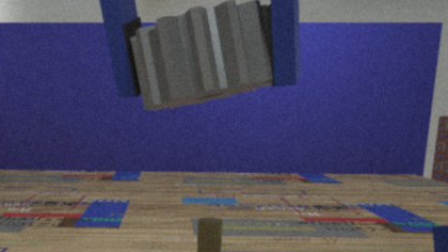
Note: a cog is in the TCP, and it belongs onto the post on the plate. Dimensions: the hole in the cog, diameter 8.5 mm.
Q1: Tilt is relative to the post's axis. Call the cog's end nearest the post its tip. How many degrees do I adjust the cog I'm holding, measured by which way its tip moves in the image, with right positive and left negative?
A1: -12°
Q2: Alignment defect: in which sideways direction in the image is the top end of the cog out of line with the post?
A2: Left
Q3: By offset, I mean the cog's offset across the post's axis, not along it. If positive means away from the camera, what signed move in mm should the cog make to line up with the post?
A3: +6 mm
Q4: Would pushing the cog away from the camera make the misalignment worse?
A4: No
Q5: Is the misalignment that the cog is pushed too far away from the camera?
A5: No
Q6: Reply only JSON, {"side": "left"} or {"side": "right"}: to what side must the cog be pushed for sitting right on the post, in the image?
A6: {"side": "right"}
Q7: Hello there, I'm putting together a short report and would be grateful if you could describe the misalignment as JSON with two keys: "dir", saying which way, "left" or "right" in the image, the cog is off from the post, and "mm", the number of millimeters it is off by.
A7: {"dir": "left", "mm": 1}
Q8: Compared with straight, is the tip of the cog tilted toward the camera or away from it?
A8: The tip is tilted 3° toward the camera.
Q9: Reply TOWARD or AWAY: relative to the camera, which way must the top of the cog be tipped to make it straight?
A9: TOWARD
